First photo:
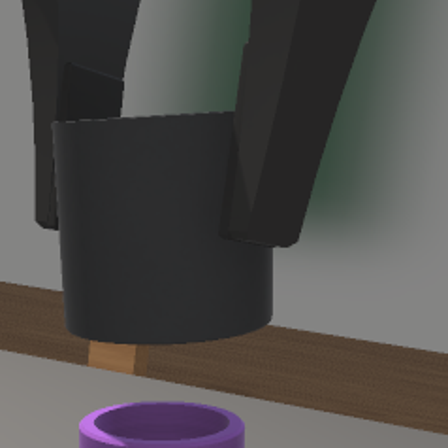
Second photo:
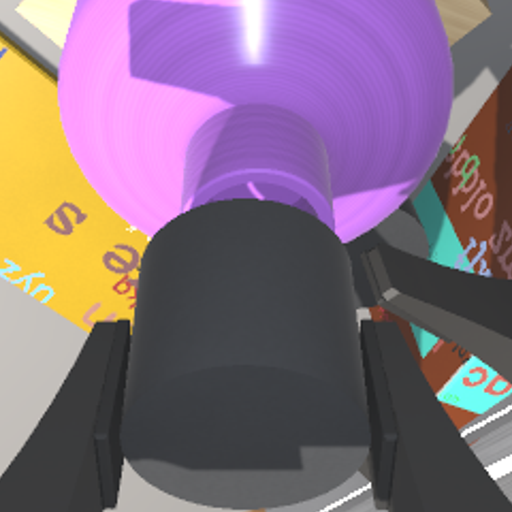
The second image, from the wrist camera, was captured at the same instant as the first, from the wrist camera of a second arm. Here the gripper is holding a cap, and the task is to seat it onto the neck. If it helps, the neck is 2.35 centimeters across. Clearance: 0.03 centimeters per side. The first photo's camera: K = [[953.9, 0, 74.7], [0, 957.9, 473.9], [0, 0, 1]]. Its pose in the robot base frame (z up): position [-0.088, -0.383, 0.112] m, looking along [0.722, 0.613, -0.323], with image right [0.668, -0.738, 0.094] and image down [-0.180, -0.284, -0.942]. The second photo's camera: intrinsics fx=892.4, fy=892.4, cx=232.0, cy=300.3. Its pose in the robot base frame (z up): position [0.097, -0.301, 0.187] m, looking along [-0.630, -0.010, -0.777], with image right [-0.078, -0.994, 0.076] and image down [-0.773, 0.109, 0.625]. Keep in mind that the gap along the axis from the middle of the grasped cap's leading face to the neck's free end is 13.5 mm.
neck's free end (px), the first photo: [161, 421]
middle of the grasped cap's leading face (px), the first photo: [167, 321]
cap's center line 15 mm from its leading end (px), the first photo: [164, 211]
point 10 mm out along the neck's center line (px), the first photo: [161, 351]
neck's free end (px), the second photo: [257, 234]
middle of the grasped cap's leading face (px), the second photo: [245, 278]
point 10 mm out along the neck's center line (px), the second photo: [257, 279]
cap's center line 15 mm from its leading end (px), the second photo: [245, 363]
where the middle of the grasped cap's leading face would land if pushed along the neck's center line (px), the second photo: [245, 217]
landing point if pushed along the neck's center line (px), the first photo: [167, 414]
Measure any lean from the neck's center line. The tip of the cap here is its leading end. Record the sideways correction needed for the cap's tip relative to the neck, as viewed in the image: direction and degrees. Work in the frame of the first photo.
Left, 2°
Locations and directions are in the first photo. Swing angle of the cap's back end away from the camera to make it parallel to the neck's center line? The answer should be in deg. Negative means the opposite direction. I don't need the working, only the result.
+2
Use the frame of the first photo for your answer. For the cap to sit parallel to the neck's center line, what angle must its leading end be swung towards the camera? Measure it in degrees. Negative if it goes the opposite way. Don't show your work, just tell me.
+2
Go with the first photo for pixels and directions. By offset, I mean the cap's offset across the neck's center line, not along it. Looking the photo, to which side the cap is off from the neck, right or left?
Right
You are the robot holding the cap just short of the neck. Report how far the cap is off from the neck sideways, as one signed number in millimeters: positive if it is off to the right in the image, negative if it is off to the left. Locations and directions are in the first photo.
+1 mm
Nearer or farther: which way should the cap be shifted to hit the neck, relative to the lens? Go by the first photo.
Nearer
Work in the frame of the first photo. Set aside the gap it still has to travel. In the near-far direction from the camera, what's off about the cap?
It's too far from the camera.
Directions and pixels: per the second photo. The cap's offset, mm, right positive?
-2 mm
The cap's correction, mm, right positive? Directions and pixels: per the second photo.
2 mm
